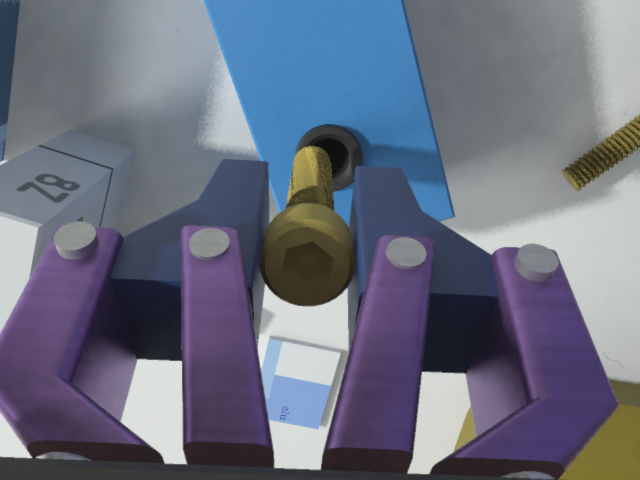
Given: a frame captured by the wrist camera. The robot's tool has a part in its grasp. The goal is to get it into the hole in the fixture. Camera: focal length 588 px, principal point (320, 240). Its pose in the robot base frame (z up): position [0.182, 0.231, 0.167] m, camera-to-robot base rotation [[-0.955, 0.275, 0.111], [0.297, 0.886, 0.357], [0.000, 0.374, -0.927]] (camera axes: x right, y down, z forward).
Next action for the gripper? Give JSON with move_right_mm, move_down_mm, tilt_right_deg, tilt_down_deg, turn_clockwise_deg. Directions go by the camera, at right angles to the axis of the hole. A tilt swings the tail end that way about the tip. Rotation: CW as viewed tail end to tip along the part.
{"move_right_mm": 3.6, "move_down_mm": 1.0, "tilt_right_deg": 0, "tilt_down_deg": 0, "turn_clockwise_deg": 0}
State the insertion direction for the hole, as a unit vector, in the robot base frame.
[0.00, 0.00, -1.00]
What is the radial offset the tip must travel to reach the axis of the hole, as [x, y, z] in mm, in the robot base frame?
[-3.1, 2.0, 0.0]
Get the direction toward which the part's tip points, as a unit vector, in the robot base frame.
[0.00, 0.00, -1.00]
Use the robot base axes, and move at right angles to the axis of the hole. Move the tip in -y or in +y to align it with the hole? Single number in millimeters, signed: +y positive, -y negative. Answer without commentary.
2
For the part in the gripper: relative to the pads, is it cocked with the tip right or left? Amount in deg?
0°
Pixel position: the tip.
(312, 164)
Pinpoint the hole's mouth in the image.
(328, 160)
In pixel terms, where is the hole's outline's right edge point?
(349, 160)
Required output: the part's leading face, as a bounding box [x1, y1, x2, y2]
[293, 146, 330, 181]
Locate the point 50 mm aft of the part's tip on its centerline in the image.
(307, 262)
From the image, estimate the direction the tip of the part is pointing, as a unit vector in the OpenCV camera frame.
[0.00, -0.37, 0.93]
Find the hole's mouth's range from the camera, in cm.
13.1 cm
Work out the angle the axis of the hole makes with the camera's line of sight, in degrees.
14°
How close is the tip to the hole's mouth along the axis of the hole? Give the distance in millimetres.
Unclear when looking along the axis: probably 0 to 13 mm. A side view would help.
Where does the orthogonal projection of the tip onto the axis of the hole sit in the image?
(329, 168)
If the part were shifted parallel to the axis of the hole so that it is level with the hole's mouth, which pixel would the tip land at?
(312, 155)
